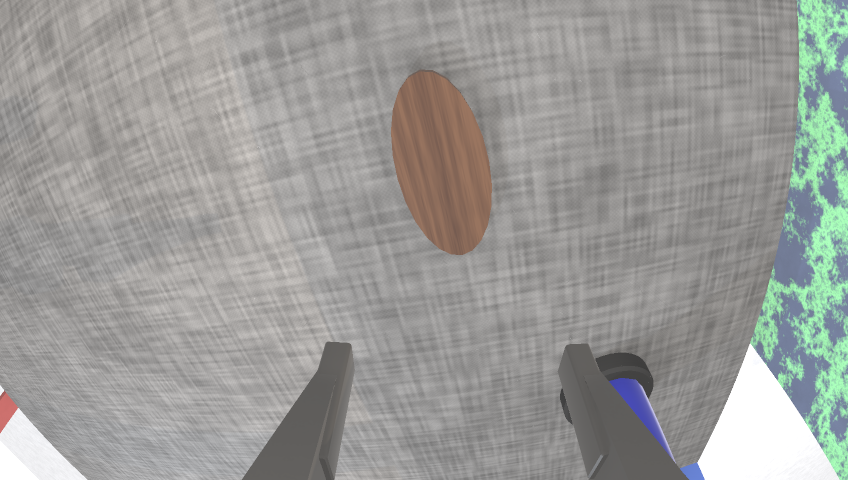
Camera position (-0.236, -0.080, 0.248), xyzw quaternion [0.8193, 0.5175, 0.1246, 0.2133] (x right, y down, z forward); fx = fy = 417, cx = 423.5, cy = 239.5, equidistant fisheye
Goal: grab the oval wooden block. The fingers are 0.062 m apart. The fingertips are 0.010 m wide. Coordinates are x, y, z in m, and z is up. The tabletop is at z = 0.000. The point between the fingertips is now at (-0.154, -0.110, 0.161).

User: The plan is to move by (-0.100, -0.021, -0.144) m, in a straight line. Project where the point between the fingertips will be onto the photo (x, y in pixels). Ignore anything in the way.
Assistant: (332, 45)

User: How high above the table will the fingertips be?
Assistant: 0.017 m

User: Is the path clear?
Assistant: Yes

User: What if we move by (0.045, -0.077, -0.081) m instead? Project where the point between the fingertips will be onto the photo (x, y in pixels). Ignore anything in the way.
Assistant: (355, 349)

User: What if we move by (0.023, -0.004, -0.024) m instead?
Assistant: (469, 358)
